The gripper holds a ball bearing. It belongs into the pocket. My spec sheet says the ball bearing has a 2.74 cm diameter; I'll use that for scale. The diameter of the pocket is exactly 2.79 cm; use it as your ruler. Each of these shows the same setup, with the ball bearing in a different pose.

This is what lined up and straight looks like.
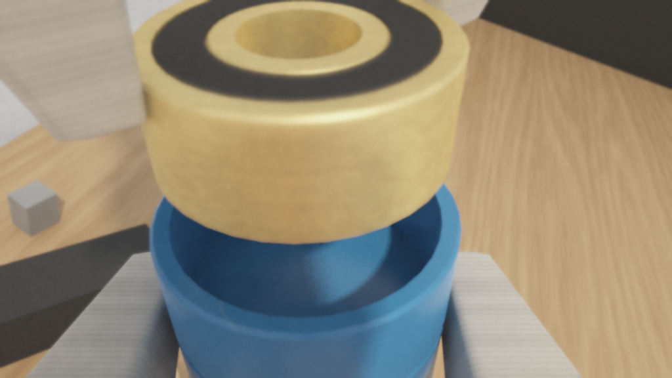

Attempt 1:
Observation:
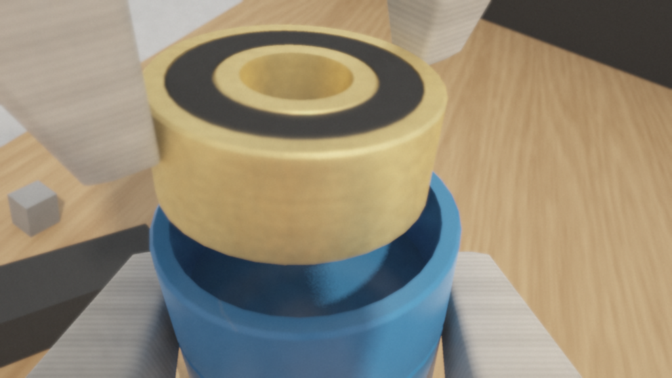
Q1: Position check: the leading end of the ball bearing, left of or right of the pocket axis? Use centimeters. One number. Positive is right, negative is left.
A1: -0.10
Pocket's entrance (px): (306, 208)
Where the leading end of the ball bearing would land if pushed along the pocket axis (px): (296, 196)
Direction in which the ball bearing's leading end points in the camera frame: [-0.07, 0.81, 0.59]

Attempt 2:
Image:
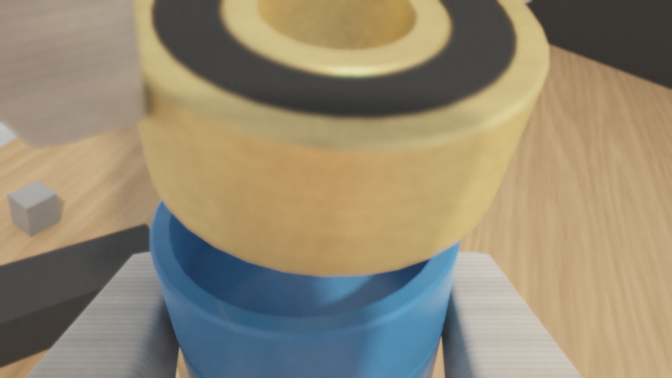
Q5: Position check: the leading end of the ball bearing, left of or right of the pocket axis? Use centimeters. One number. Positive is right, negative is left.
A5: +0.20
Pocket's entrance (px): (306, 208)
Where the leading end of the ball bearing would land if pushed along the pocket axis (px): (328, 249)
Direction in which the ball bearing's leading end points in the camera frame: [-0.08, 0.69, 0.72]

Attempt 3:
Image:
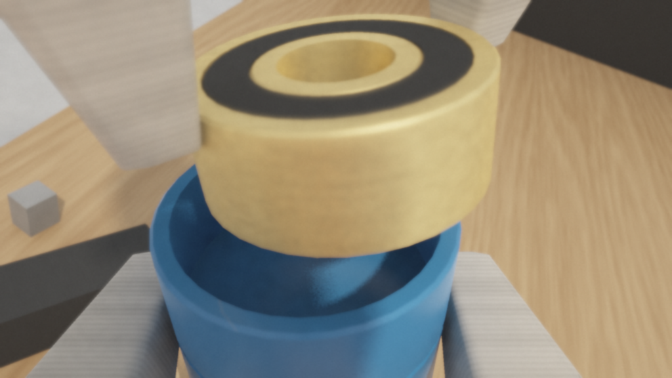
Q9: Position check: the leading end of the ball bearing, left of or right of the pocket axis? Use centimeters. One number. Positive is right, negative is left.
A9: +0.40
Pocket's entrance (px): (306, 208)
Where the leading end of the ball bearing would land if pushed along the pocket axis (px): (345, 207)
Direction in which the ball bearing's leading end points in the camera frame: [0.09, 0.83, 0.55]

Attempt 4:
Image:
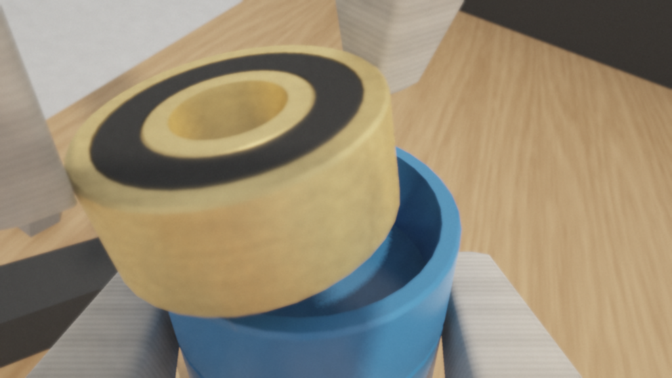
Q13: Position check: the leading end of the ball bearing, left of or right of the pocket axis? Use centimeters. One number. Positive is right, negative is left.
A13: -0.48
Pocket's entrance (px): (306, 208)
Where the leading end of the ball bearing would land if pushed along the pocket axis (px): (260, 225)
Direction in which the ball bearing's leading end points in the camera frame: [0.15, 0.80, 0.59]

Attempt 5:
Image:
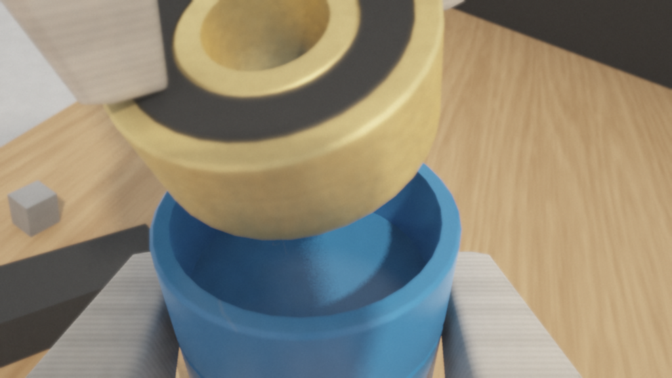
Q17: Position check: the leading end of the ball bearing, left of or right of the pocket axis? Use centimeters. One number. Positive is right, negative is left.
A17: -0.08
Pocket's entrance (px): (306, 208)
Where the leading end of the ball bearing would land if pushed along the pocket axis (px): (298, 194)
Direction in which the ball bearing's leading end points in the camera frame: [0.14, 0.51, 0.85]

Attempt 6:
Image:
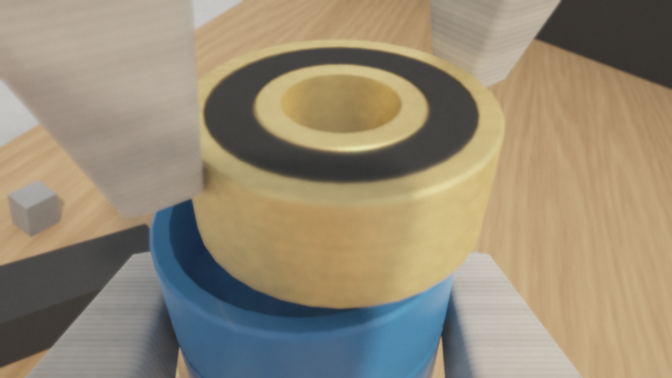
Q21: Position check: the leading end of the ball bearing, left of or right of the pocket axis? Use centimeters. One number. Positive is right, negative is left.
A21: +0.33
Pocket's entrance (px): (306, 208)
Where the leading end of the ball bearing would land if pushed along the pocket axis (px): (339, 218)
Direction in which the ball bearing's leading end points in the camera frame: [-0.01, 0.79, 0.62]

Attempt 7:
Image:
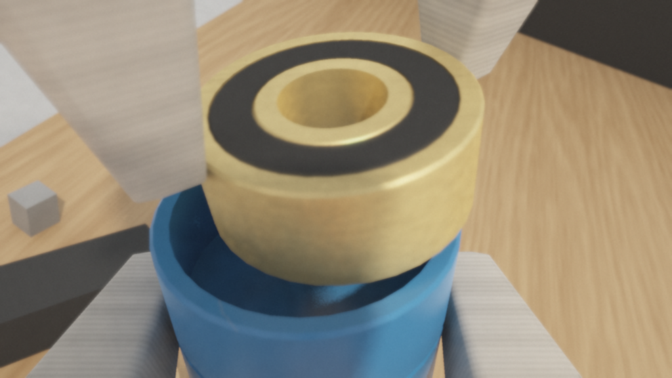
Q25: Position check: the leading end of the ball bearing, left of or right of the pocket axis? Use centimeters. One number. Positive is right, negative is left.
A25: +0.37
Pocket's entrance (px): (306, 208)
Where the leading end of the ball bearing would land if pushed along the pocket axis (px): (341, 193)
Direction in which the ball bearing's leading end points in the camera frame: [0.08, 0.75, 0.66]
